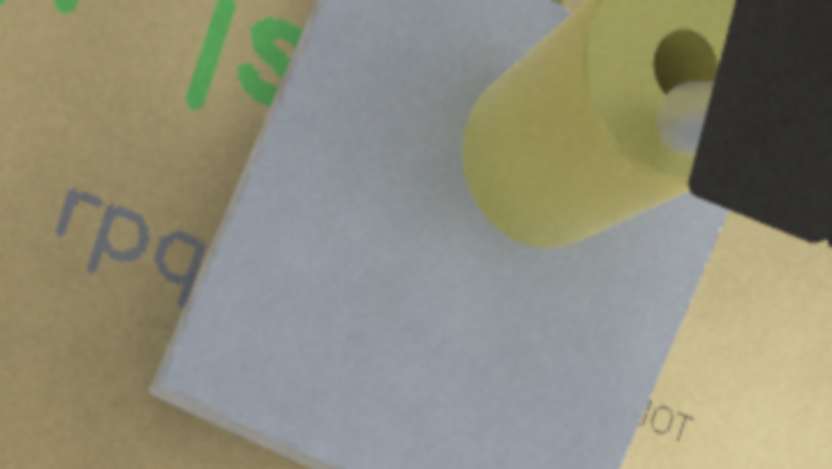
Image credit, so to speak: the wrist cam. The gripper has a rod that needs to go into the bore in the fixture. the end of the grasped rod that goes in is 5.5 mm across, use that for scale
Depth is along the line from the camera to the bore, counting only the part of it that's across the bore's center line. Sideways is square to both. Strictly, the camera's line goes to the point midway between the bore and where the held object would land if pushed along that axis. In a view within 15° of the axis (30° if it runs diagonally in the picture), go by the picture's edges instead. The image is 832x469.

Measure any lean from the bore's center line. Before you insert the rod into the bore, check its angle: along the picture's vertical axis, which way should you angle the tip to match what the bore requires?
Down

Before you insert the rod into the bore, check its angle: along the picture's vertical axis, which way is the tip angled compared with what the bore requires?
Up

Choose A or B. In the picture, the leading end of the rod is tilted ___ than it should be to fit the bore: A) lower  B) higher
B

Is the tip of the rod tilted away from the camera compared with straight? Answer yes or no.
yes

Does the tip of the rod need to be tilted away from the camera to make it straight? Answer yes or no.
no

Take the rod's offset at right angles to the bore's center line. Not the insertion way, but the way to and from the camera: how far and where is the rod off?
4.1 mm too close to the camera

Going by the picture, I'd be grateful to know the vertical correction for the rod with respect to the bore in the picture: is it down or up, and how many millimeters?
Up, 3.5 mm
